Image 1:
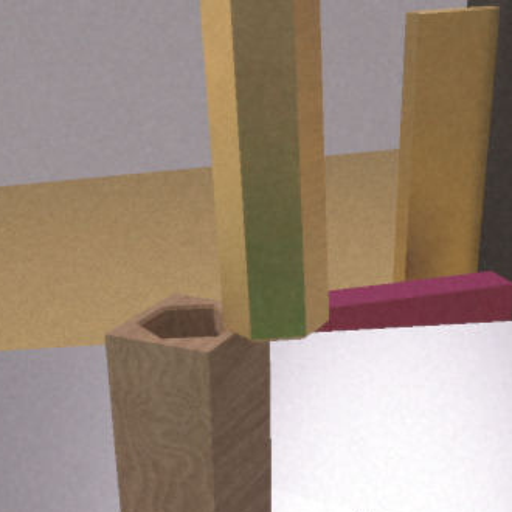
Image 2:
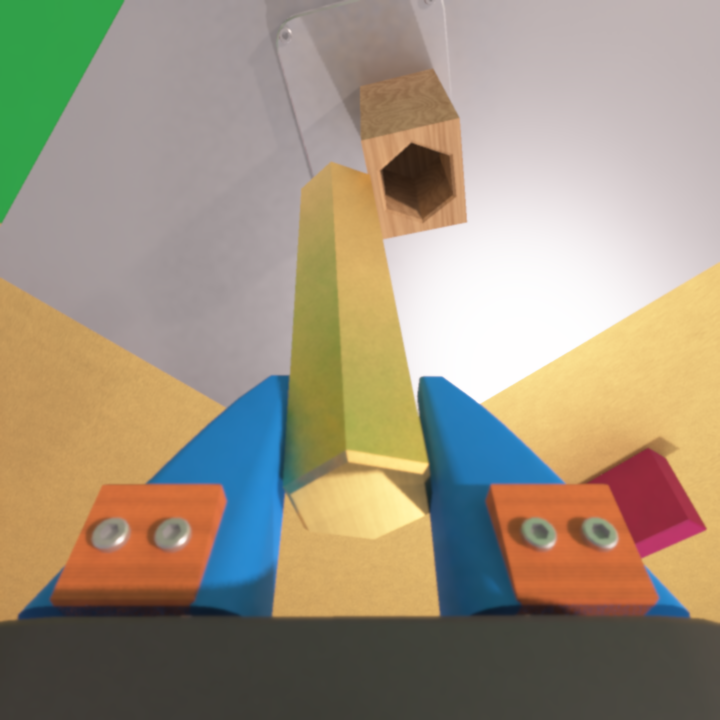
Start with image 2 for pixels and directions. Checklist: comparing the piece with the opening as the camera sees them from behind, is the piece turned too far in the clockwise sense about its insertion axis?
Yes
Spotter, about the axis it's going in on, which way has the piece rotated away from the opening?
Clockwise
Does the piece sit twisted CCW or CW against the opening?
It sits twisted 2° CW.
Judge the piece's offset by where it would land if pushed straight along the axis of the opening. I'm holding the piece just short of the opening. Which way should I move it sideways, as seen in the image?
Right.
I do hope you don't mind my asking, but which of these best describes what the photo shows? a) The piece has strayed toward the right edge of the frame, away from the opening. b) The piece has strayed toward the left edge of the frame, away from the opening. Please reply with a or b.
b
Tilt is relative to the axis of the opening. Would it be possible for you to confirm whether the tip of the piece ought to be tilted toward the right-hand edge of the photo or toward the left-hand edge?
It ought to be tilted toward the right-hand edge.
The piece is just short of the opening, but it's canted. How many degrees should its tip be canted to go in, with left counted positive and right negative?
-3°
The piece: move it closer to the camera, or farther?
Closer
